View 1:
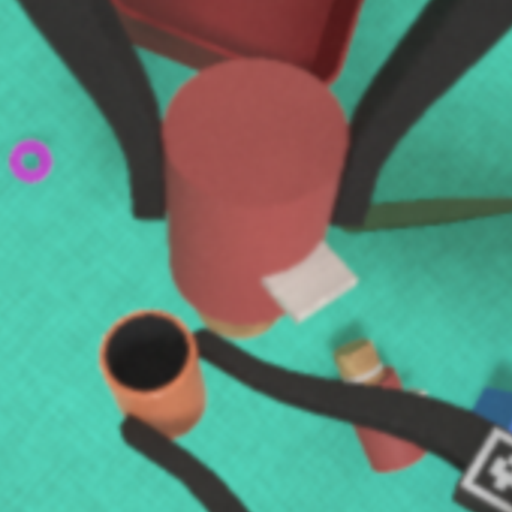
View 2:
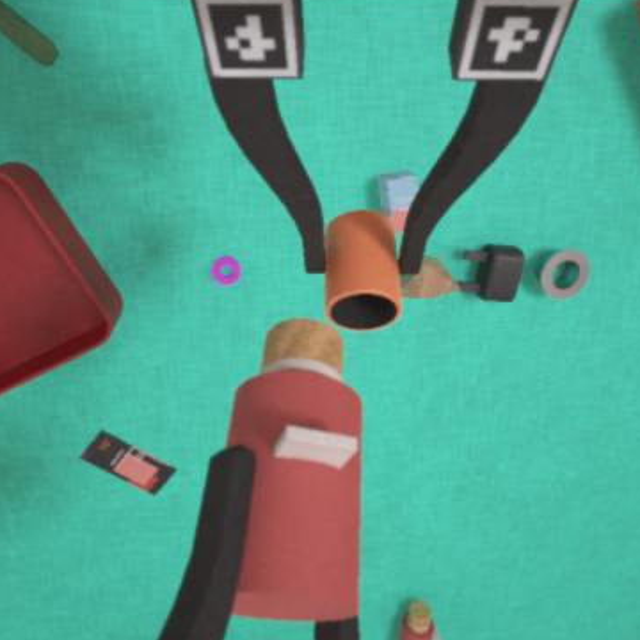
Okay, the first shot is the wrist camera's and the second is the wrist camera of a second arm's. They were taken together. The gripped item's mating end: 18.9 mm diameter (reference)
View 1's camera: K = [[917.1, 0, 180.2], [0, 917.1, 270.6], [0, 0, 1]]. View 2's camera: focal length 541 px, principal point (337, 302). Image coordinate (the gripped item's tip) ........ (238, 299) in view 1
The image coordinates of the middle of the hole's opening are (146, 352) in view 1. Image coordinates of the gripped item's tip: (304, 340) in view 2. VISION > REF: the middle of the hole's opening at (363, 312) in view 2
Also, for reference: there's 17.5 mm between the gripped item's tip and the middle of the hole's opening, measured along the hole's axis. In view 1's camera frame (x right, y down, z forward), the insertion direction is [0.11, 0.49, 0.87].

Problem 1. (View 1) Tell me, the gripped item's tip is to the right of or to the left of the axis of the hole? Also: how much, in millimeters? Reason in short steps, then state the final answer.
Tip at (238, 299), hole at (146, 352)
Gap along the axis ≈ 17.5 mm
Pushed straight in, it lands at (243, 335)
Its miss has a component of 97.8 px to the right
Scale that way ≈ 4.46 px/mm
Offset = 97.8 / 4.46 = 21.9 mm
Answer: 21.9 mm right
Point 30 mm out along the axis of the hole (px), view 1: (124, 289)
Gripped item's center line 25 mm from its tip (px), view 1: (244, 236)
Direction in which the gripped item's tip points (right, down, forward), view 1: [0.01, 0.48, 0.87]
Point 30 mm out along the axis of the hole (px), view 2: (368, 413)
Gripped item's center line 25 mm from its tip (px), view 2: (295, 437)
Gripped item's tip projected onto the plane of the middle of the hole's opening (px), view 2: (306, 281)
